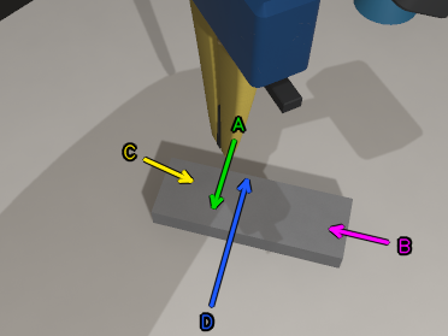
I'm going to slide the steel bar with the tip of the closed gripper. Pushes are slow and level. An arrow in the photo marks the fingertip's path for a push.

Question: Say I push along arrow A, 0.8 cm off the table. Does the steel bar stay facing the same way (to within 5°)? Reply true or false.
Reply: false
